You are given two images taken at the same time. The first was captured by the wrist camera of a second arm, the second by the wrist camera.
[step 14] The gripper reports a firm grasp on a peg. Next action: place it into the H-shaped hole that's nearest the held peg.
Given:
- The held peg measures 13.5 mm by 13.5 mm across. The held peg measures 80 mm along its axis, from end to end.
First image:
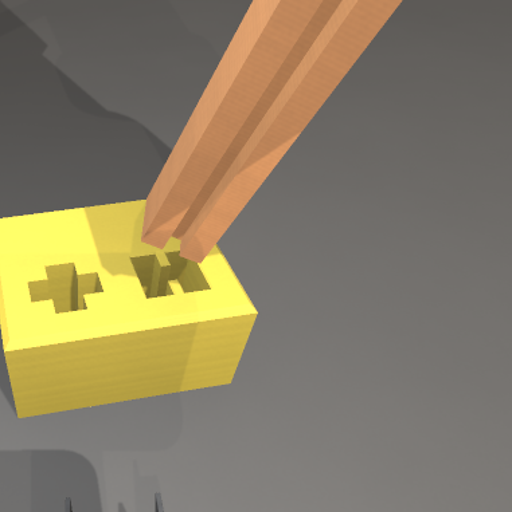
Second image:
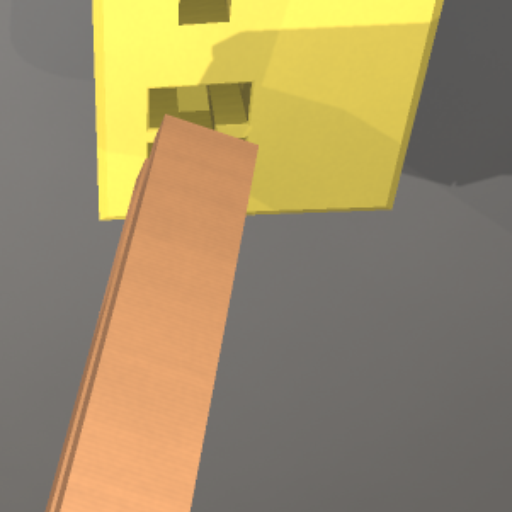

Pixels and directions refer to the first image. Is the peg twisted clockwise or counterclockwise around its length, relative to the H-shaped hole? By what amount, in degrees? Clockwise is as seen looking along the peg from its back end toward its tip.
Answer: 19° clockwise

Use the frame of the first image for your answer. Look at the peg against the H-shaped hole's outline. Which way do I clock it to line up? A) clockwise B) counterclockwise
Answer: B

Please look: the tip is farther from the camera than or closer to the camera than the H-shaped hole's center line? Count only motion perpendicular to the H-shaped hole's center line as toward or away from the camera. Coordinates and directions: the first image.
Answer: closer

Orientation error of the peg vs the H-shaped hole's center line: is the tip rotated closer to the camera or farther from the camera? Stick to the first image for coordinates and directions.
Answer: farther

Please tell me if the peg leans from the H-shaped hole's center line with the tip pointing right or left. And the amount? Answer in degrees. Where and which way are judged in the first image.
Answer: 20° left

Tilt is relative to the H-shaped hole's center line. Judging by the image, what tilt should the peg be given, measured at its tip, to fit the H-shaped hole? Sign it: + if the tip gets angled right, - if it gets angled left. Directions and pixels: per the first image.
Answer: 20°

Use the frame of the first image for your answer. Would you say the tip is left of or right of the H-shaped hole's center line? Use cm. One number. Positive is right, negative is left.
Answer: -0.08

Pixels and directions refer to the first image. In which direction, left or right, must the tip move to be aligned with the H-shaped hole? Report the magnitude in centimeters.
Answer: 0.08 cm right
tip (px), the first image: [172, 230]
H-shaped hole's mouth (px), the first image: [169, 271]
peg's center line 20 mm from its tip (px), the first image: [226, 146]
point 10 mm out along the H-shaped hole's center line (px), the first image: [175, 234]
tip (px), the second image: [194, 163]
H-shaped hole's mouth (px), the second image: [197, 134]
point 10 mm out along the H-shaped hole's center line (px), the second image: [201, 164]
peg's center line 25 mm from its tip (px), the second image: [161, 301]
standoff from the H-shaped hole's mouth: 1.20 cm
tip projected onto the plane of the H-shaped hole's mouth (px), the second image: [190, 126]
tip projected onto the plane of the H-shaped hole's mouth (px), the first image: [165, 275]

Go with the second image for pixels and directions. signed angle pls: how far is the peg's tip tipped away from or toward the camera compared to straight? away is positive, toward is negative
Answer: -15°

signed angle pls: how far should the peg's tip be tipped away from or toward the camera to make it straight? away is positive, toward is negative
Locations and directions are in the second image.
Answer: +15°
